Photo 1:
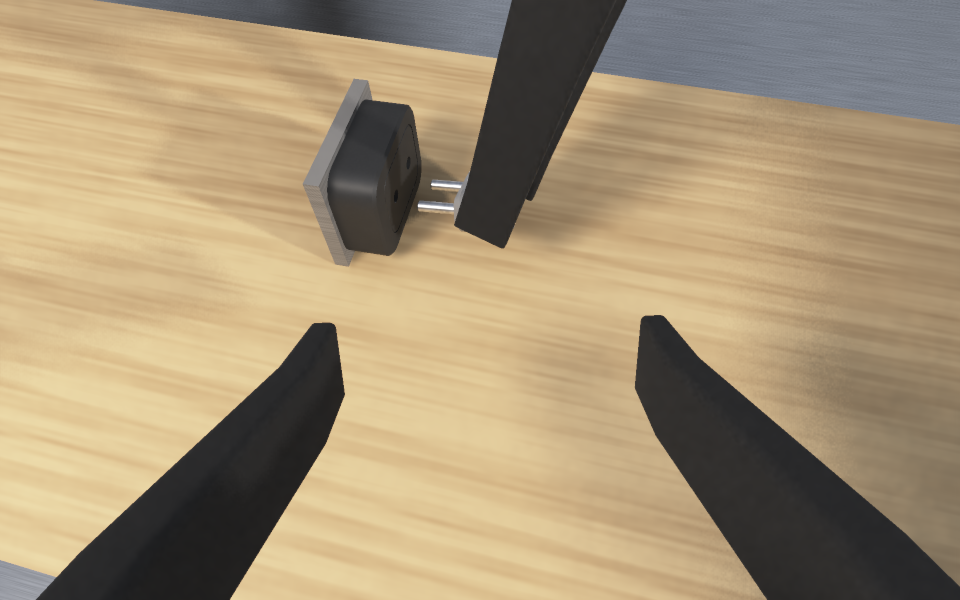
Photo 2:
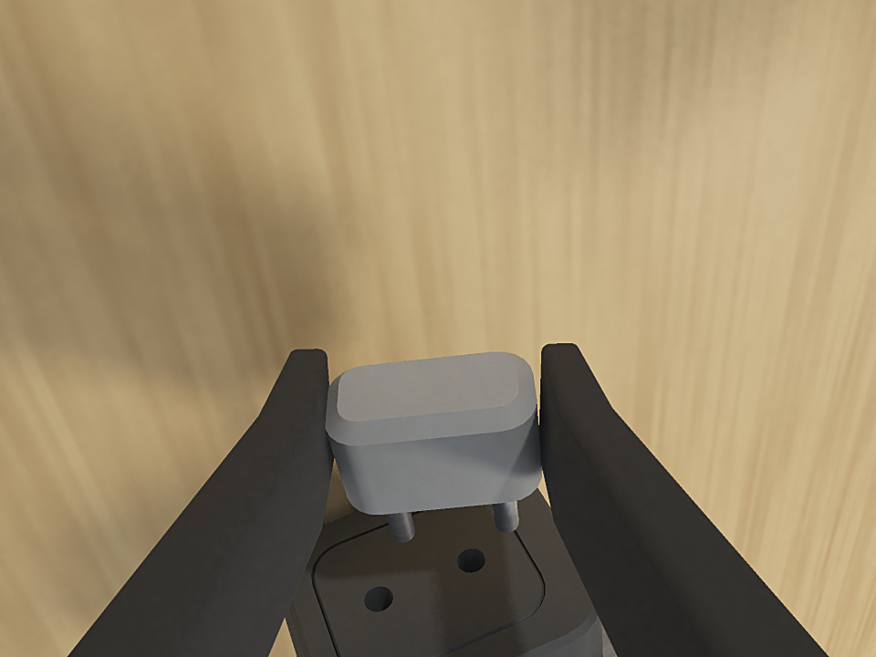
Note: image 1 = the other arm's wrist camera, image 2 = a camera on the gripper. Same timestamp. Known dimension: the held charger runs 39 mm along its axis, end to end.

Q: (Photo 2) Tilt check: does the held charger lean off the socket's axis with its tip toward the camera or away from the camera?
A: Away
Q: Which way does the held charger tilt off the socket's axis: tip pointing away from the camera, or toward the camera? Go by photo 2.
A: Away
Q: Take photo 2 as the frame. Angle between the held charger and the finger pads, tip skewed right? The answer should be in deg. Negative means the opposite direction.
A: 6.4
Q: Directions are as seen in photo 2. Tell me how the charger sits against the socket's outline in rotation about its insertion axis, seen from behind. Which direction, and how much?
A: Clockwise, 20.5 degrees
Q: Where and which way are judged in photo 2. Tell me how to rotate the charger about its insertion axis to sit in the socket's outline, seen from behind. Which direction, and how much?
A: Counterclockwise, 20.5 degrees
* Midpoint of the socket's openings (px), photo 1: [402, 179]
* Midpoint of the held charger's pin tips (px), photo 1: [425, 194]
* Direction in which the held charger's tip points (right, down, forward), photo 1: [-0.98, -0.11, 0.17]
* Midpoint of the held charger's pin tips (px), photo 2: [455, 528]
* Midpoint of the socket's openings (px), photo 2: [425, 579]
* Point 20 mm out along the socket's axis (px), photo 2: [409, 512]
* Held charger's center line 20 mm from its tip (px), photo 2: [441, 461]
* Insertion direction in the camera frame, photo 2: [0.13, 0.76, 0.64]
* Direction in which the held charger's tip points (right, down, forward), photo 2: [0.12, 0.72, 0.69]
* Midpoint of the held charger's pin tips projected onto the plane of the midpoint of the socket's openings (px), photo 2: [462, 568]
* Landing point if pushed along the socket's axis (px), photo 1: [397, 190]
